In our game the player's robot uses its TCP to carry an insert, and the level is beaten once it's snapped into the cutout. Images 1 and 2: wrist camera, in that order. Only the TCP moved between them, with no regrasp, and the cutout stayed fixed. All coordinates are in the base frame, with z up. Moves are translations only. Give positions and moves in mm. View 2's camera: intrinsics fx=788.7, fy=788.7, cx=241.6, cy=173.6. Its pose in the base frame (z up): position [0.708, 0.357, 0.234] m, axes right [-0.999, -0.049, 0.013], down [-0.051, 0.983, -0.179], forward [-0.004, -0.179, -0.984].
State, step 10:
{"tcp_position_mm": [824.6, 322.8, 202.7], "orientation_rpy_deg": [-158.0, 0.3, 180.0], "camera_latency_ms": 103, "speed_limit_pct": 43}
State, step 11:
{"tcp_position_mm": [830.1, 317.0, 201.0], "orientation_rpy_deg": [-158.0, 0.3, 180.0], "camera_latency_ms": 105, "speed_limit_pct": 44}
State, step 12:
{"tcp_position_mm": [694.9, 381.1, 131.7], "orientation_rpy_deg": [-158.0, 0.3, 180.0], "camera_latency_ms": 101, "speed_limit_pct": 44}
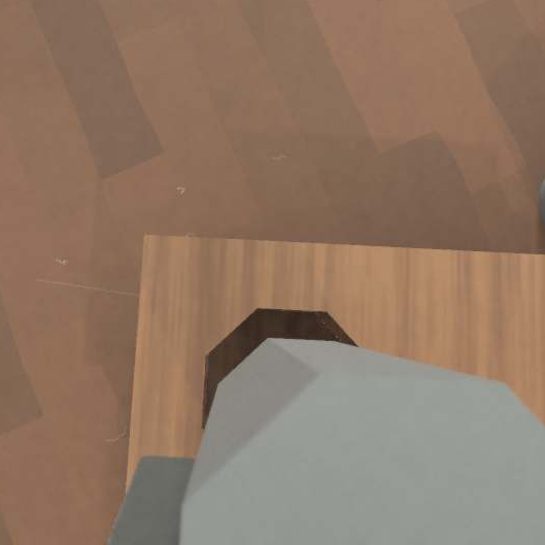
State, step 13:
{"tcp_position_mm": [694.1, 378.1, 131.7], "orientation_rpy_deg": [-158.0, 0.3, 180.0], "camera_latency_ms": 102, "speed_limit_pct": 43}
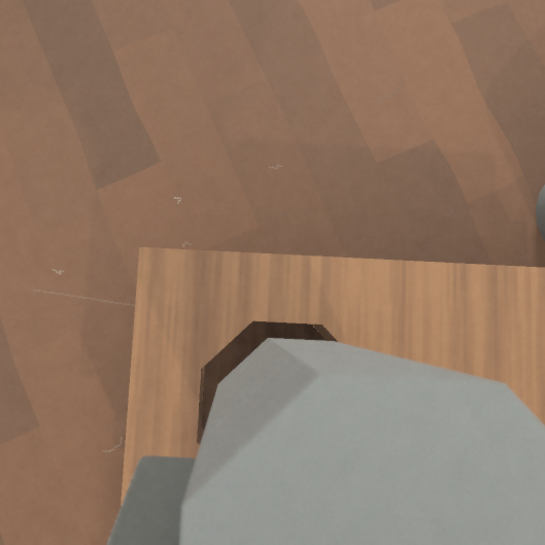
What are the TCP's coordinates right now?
[694.1, 378.1, 131.7]
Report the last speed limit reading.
43%
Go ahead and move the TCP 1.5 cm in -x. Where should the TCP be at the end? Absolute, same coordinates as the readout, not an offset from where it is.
[679.1, 378.1, 131.7]
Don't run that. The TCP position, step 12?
[694.9, 381.1, 131.7]
